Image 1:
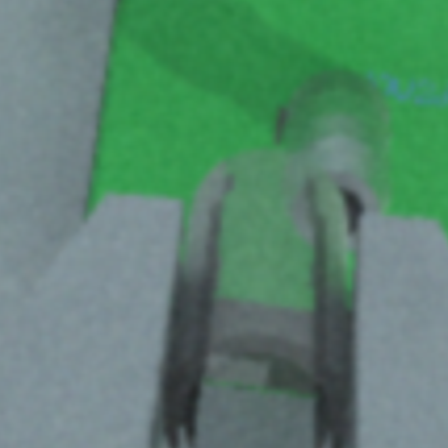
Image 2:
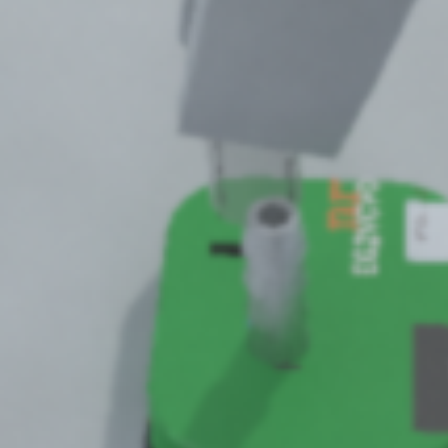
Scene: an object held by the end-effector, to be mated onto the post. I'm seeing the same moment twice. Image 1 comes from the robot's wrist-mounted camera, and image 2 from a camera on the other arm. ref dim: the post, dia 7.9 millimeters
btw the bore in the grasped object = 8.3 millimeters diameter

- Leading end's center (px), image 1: [268, 220]
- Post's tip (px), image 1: [335, 212]
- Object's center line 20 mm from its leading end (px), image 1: [261, 333]
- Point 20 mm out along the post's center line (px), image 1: [334, 326]
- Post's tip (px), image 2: [273, 215]
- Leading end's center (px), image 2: [256, 197]
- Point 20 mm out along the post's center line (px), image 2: [268, 85]
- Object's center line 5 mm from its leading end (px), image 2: [254, 164]
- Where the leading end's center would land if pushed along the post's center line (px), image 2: [258, 244]
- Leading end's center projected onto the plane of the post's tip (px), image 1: [271, 182]
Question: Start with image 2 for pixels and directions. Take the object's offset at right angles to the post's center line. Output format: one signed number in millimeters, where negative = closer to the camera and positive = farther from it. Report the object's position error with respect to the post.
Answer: -5
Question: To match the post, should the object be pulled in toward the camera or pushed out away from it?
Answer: Pushed out
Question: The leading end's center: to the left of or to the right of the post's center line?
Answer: Left
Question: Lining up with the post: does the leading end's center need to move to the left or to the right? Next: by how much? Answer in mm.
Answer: 2 mm right
